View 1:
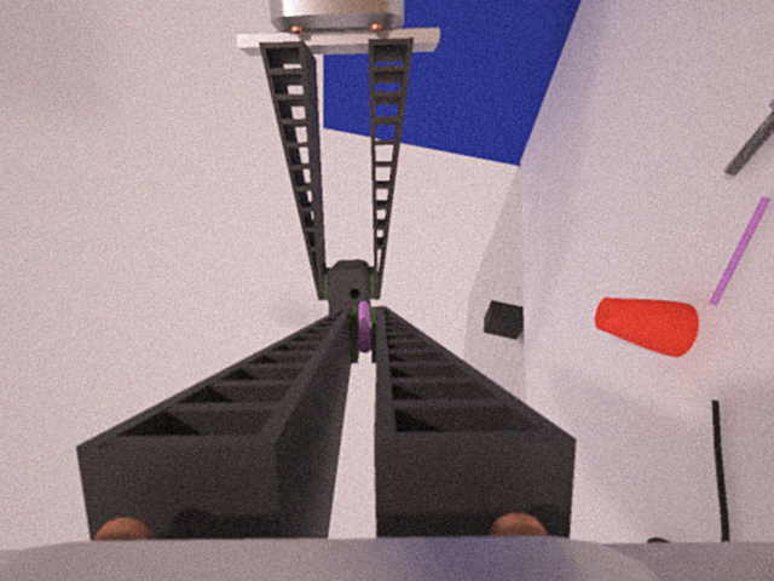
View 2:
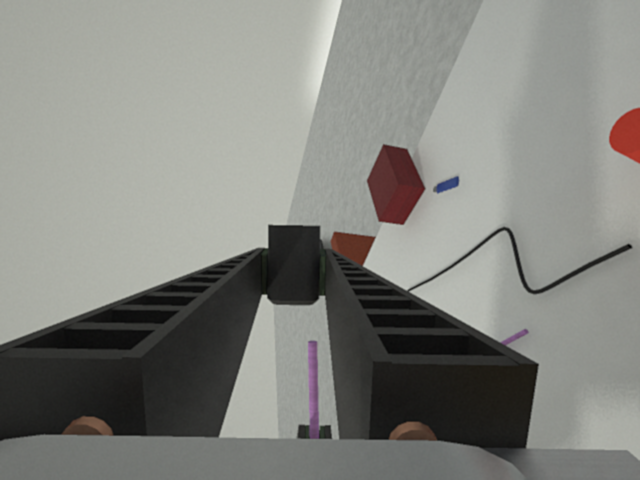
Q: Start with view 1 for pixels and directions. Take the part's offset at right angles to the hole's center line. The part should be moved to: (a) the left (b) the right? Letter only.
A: a
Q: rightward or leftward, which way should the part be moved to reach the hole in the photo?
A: leftward
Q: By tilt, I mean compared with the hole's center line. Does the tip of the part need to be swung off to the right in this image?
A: Yes.
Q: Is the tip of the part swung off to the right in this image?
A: No.
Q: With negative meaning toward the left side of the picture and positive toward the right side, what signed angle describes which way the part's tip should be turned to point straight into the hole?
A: +2°
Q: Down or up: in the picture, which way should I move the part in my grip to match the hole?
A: up
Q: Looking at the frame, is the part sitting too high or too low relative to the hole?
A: Too low
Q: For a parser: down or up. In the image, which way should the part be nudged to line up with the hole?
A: up
